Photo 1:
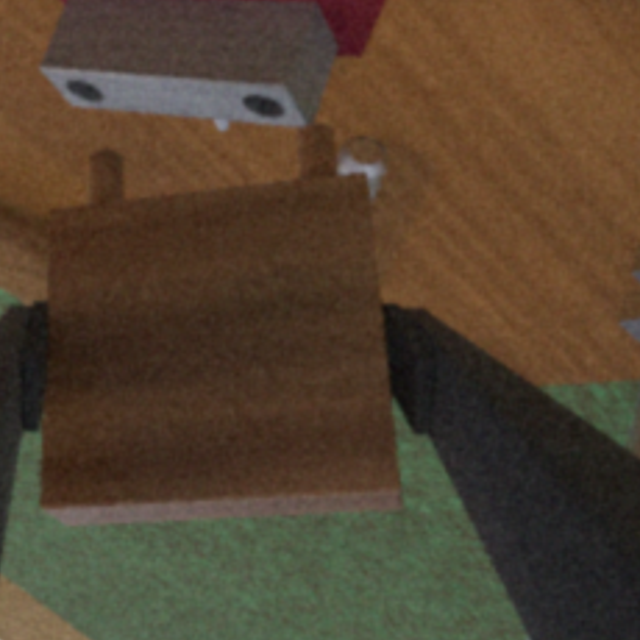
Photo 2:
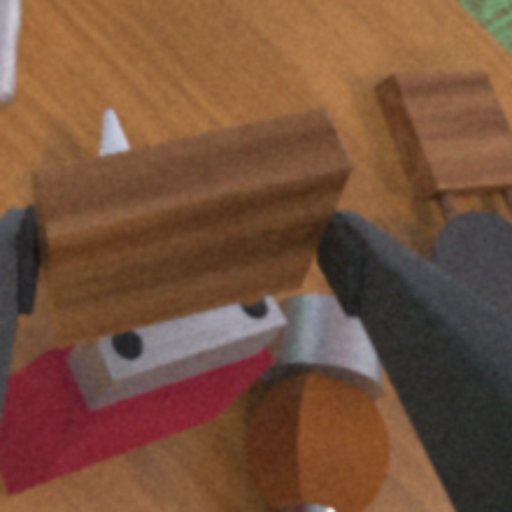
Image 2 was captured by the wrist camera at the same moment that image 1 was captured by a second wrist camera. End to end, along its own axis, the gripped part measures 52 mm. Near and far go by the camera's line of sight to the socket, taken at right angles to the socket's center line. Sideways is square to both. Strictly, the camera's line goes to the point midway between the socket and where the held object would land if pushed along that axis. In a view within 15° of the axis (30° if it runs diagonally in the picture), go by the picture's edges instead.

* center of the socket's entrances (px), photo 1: (170, 98)
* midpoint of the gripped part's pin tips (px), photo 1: (208, 143)
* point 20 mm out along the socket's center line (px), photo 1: (125, 220)
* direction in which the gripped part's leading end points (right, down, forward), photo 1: [0.01, -0.90, 0.45]
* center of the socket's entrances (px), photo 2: (193, 323)
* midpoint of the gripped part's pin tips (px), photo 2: (168, 313)
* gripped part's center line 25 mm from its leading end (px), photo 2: (178, 253)
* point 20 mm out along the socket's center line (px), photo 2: (238, 270)
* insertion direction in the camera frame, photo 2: [-0.32, 0.61, 0.73]
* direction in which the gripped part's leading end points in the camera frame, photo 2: [0.00, 0.54, 0.84]
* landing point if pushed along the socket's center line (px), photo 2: (156, 328)
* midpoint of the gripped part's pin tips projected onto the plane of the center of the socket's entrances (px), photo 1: (221, 106)
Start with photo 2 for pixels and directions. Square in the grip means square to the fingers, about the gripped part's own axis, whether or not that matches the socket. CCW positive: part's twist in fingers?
+15.0°
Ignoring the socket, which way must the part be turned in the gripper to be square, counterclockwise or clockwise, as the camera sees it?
It must be turned clockwise in the gripper.
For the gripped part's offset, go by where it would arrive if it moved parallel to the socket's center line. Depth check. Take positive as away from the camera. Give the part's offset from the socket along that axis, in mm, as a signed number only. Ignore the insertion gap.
-6.5
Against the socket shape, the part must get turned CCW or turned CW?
CCW
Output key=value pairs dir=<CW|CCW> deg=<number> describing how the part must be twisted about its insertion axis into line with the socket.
dir=CCW deg=10.2
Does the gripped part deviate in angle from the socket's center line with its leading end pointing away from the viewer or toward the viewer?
away
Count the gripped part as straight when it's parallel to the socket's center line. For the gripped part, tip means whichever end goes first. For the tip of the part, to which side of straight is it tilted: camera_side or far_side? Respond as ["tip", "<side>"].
["tip", "far_side"]
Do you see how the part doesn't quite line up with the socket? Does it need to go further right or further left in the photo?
It needs to go further right.
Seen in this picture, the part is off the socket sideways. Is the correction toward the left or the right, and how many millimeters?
Toward the right, 4.7 mm
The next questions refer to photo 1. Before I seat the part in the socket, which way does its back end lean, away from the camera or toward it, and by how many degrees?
Toward the camera, by 9.3 degrees.
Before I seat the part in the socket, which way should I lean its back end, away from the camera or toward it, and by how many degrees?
Away from the camera, by 9.3 degrees.
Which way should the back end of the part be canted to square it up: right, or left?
It should be canted left.
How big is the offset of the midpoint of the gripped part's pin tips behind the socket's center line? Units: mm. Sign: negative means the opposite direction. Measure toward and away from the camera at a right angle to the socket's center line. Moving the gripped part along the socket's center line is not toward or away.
-3.1
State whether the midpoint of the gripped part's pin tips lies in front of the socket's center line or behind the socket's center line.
in front
